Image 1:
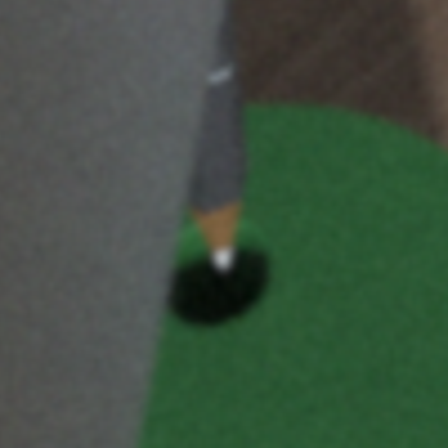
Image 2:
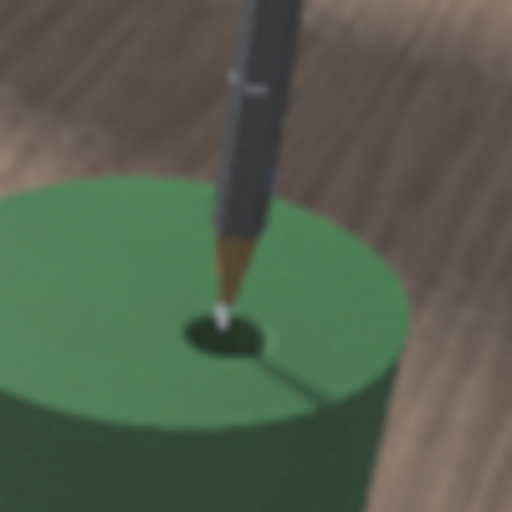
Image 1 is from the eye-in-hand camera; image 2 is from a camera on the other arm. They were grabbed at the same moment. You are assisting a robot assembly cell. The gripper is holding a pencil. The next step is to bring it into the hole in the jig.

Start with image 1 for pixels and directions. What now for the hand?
It's lined up and straight, so guide it straight in.
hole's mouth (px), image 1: x=215, y=271
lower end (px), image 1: x=223, y=263
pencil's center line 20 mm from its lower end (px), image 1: x=209, y=152
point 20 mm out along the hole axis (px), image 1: x=201, y=161
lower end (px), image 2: x=222, y=326
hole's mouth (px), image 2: x=227, y=334
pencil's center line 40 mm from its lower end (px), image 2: x=267, y=41
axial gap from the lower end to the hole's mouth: 1.5 mm
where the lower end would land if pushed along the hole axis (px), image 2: x=221, y=335
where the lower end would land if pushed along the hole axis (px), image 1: x=224, y=270
